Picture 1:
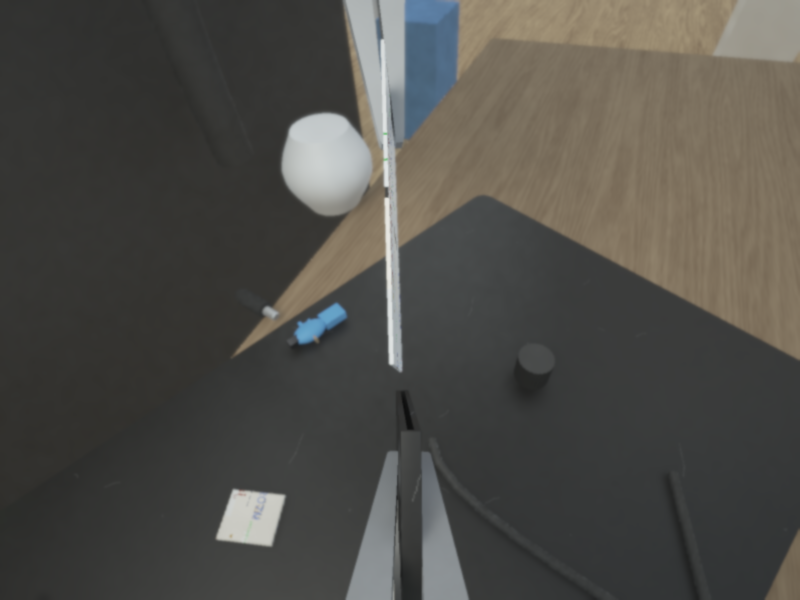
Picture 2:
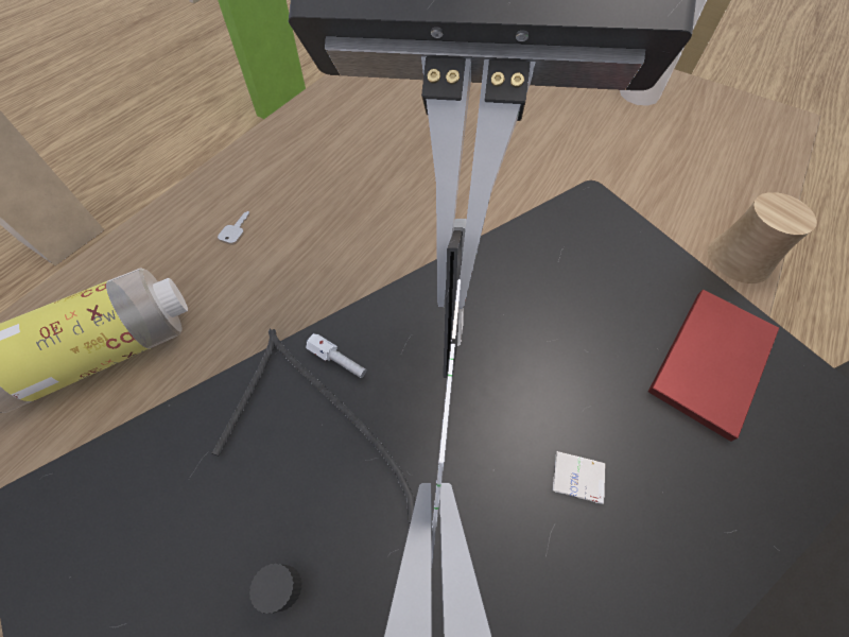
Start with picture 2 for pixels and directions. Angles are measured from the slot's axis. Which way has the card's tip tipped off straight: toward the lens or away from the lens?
Toward the lens, by 7.4°.

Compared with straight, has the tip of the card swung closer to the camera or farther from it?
closer

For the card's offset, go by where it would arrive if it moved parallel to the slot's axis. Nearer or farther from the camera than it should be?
farther

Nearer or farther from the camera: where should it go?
nearer

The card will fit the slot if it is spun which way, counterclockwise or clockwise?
counterclockwise

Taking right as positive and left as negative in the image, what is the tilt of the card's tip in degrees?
-2.3°

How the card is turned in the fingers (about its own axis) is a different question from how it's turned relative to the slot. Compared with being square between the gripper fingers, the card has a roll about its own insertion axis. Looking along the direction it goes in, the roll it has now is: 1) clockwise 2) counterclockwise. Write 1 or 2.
1

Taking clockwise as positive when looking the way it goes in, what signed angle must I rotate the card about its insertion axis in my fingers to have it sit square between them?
-4.7°

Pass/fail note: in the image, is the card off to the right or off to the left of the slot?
Off to the right
